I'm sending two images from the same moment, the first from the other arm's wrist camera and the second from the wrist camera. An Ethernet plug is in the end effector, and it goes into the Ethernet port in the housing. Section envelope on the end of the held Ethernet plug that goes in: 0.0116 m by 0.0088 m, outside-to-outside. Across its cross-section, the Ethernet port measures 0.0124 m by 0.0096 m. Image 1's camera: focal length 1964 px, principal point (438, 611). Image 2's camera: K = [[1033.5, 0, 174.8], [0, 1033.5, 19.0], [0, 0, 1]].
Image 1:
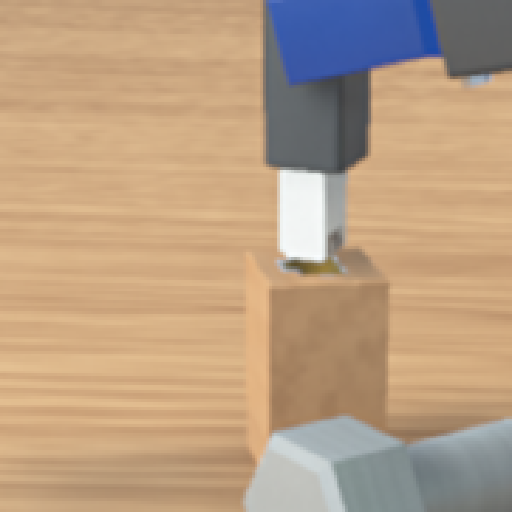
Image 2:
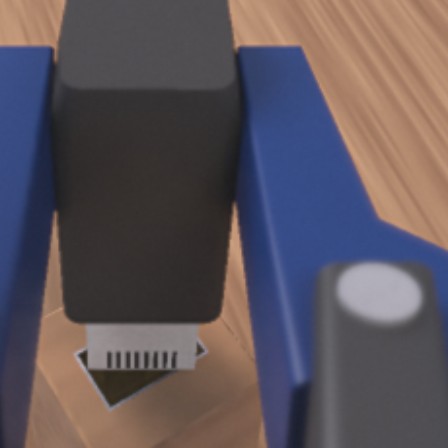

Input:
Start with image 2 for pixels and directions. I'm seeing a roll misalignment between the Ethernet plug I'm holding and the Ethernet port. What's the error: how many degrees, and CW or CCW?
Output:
32° CW

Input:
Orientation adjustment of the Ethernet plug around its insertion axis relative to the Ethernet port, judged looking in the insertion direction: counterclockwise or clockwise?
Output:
counterclockwise
